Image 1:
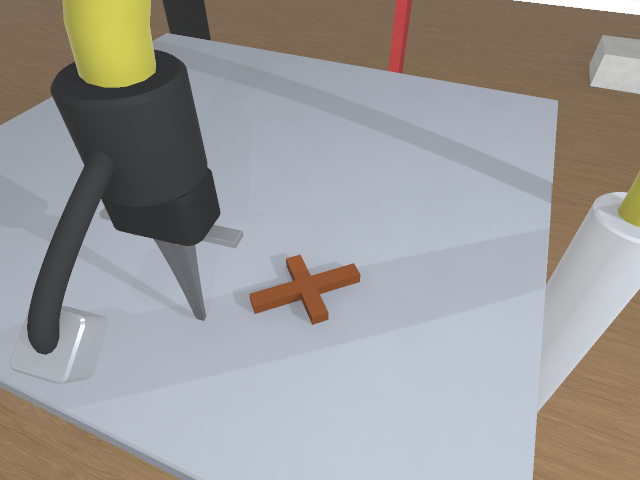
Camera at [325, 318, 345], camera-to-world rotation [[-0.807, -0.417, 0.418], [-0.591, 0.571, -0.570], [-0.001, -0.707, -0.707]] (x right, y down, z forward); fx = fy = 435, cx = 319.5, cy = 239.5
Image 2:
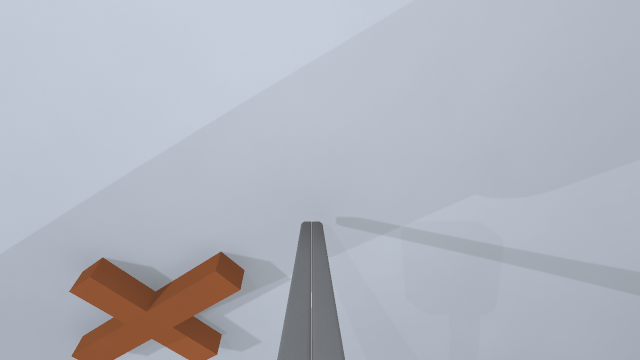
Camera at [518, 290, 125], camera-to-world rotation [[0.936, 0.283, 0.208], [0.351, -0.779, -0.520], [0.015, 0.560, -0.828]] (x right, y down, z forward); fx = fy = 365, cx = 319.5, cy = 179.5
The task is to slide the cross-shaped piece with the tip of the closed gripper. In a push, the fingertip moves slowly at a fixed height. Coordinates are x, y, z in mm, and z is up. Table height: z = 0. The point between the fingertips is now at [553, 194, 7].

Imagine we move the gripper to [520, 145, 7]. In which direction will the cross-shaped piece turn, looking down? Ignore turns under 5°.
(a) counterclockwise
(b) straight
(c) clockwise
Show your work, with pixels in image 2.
The push goes from [311, 224] to [212, 281].
In image 2, it goes mostly left.
The center of mass is at [153, 315].
The push's line passes through the center of mass.
Pushing left, through the center of mass, slides it with almost no turn.
Answer: b
